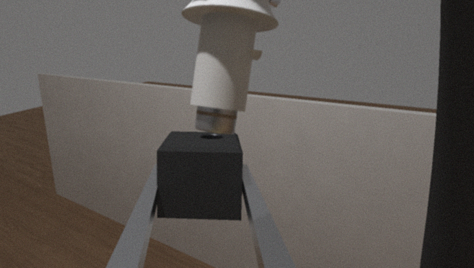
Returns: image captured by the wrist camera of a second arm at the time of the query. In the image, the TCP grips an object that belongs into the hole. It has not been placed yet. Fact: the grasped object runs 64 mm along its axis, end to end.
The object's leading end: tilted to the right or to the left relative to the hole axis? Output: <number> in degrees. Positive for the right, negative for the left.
-7
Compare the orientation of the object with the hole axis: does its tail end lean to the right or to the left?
Right
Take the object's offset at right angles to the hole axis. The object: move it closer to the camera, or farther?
Farther
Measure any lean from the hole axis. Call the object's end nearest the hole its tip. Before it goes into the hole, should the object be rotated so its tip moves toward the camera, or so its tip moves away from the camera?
It should be rotated so its tip moves away from the camera.
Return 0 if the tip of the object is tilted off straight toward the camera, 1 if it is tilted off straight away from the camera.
0
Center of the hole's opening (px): (212, 136)
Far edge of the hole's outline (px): (212, 134)
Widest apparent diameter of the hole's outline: 22 px
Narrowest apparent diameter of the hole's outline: 5 px
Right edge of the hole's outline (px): (223, 136)
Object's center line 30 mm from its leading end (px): (228, 29)
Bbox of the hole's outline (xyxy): [200, 134, 223, 139]
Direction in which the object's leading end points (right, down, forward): [-0.13, 0.99, 0.00]
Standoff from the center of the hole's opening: 18.6 mm
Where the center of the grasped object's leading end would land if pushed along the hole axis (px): (213, 192)
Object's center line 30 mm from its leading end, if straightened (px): (215, 26)
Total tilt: 10 degrees
